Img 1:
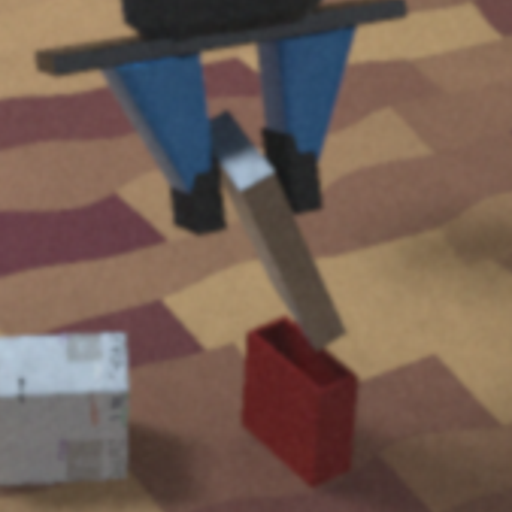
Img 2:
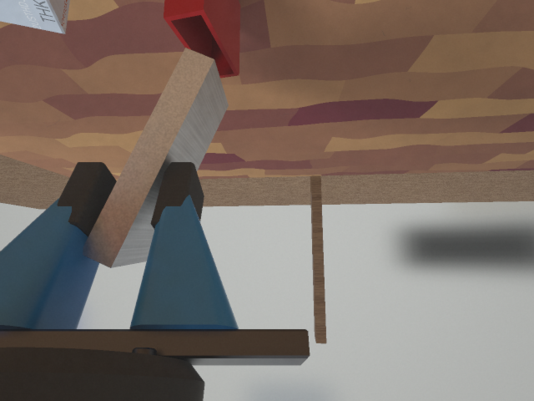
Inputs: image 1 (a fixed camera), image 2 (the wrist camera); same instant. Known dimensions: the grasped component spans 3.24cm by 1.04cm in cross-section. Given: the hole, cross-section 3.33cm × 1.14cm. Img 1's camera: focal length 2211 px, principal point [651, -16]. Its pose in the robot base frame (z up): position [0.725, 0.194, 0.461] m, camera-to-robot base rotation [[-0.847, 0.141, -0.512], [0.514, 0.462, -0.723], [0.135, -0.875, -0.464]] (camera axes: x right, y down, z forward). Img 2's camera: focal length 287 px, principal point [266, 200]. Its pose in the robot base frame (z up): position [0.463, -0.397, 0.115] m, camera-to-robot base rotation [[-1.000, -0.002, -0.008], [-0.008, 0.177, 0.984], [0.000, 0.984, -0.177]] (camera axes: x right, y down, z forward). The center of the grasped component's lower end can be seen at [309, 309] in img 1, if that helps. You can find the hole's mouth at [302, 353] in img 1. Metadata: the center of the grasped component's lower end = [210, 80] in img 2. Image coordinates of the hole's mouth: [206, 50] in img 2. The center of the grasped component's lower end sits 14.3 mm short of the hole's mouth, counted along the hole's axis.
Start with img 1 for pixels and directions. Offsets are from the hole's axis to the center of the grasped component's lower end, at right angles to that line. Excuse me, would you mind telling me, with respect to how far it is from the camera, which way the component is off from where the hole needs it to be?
Too far from the camera
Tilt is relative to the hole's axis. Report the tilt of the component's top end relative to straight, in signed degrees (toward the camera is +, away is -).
+13°
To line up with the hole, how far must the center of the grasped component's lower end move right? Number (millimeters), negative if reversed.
-1.2
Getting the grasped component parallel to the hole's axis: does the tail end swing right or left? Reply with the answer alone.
right
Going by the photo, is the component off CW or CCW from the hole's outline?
It's off 13° CW.
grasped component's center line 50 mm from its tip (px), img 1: [258, 201]
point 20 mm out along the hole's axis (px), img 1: [306, 300]
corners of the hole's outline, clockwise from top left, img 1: [254, 332], [284, 319], [351, 375], [320, 388]
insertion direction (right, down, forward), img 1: [-0.13, 0.88, 0.46]
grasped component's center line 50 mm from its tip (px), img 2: [151, 199]
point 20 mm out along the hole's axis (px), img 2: [204, 97]
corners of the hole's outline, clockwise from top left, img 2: [170, 20], [201, 14], [234, 73], [210, 77]
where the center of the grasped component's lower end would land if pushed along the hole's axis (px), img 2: [211, 47]
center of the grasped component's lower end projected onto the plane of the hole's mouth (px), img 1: [306, 347]
